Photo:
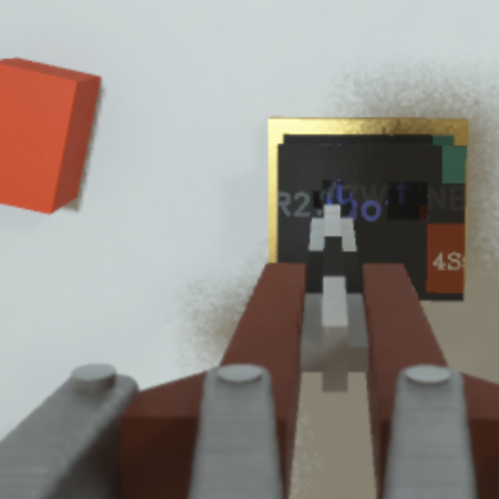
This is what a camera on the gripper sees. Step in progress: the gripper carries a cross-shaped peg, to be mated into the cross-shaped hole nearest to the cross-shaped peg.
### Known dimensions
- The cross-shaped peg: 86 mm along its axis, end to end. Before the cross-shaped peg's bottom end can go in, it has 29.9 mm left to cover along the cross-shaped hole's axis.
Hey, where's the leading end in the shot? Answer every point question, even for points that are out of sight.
(331, 225)
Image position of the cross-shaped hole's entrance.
(332, 201)
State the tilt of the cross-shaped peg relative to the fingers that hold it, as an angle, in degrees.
1
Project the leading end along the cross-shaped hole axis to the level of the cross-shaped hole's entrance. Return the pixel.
(332, 201)
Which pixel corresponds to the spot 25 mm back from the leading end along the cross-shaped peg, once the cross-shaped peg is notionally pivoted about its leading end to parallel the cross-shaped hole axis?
(331, 251)
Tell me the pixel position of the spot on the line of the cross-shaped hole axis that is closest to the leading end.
(332, 225)
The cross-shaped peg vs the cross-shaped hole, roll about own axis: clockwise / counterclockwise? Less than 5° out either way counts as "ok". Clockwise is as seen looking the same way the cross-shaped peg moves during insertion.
ok
